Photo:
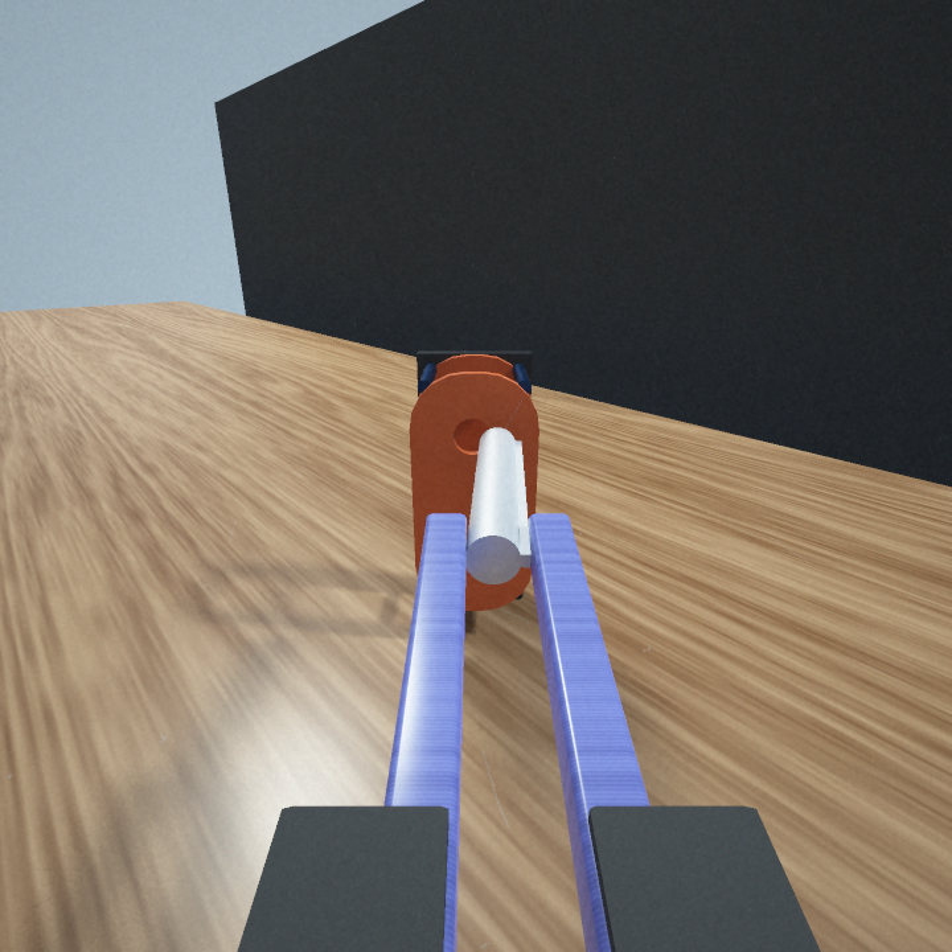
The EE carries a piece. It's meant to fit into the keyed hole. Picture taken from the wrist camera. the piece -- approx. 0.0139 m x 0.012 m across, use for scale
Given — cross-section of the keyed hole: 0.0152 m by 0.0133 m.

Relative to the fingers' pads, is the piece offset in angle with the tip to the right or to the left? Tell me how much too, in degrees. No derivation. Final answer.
Right, 3°

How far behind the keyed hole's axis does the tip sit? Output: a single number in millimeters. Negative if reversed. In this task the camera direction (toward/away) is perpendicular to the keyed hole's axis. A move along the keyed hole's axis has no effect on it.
0

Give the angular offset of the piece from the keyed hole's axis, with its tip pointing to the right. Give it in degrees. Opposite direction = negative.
+3

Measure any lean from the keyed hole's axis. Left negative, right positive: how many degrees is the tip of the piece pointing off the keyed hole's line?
3°

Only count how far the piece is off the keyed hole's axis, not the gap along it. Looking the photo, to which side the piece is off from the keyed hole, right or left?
Right

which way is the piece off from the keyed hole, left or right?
right

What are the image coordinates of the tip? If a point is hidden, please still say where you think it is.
[497, 444]

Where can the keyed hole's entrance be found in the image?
[472, 436]

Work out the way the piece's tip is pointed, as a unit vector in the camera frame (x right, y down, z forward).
[0.05, -0.38, 0.92]

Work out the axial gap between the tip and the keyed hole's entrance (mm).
10 mm

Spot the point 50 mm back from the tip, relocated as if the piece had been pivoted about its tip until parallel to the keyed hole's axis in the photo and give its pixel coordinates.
[504, 511]

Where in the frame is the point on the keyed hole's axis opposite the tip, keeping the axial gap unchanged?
[472, 446]

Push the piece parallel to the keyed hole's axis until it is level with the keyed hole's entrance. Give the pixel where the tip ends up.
[496, 435]

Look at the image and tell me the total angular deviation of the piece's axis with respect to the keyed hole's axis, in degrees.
3°
